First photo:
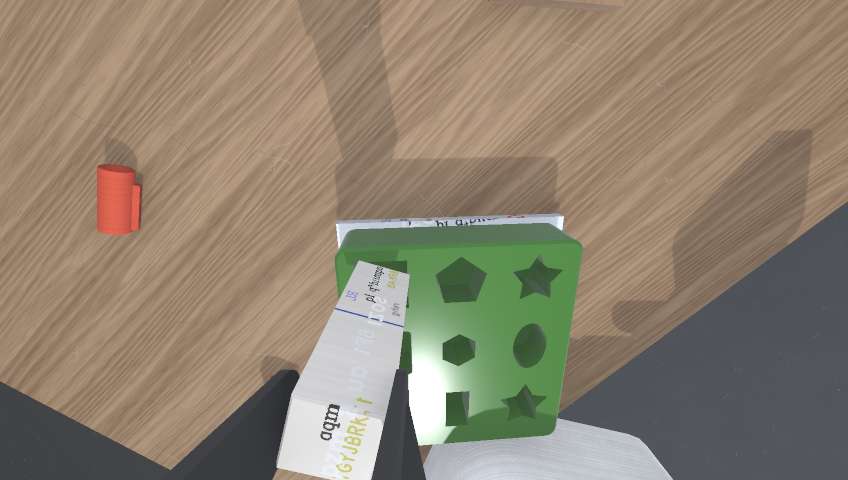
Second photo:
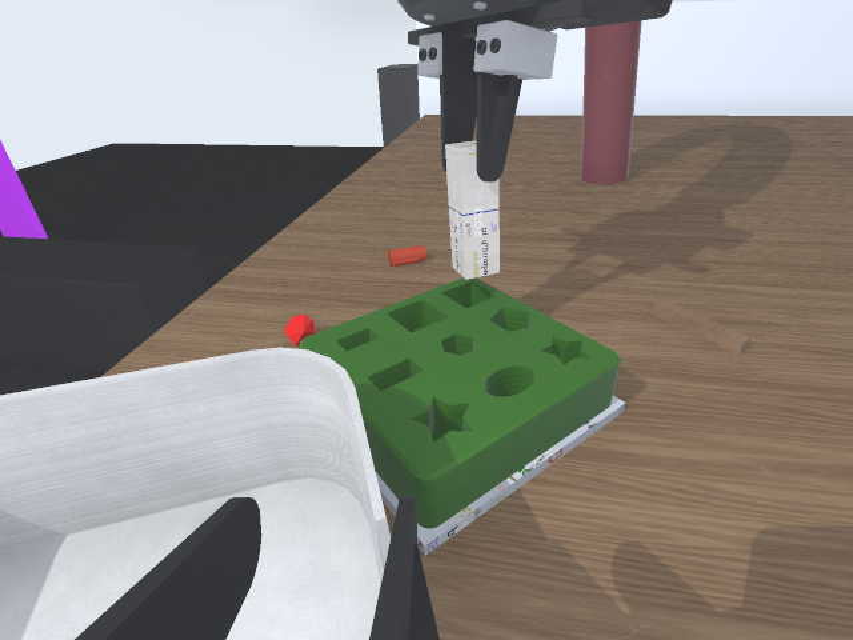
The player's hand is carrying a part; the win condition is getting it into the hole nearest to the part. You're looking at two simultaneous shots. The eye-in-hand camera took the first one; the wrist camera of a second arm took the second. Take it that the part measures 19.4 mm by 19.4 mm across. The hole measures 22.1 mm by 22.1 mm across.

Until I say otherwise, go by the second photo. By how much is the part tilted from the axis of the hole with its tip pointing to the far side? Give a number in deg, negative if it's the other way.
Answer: -4
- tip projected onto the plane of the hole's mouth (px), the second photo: (475, 290)

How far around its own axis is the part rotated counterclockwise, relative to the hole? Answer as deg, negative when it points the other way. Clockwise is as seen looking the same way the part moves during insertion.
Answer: -18

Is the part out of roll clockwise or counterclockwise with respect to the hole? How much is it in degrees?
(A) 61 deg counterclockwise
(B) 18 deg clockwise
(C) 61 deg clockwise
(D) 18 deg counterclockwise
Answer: B
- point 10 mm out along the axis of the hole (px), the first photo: (380, 297)

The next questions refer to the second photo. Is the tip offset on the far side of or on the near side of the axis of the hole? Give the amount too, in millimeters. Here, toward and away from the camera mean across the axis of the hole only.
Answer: far side, 3.7 mm
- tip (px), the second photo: (475, 270)
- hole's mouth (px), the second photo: (469, 294)
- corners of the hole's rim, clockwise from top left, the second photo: (441, 292), (471, 281), (498, 295), (466, 308)
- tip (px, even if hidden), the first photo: (378, 289)

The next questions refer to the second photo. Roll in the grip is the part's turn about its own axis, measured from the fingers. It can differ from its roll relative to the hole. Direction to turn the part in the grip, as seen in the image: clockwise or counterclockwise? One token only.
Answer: counterclockwise

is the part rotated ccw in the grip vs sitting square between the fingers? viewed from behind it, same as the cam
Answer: no
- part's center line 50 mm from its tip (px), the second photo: (472, 176)
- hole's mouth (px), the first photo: (381, 285)
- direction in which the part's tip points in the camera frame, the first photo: [0.01, -0.33, 0.95]
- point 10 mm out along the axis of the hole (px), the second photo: (469, 277)
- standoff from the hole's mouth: 12.6 mm
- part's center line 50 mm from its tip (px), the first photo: (348, 387)

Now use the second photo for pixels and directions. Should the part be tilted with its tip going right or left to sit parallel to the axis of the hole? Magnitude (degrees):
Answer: left, 3 deg
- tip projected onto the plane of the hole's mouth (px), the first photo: (379, 275)

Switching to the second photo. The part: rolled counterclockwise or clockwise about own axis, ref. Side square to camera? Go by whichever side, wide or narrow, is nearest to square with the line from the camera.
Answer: counterclockwise

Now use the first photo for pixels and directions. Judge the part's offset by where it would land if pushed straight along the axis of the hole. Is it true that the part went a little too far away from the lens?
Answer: No

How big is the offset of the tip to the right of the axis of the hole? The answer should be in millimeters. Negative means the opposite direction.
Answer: -1.3

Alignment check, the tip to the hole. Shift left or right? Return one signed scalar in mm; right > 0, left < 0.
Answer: +1.3
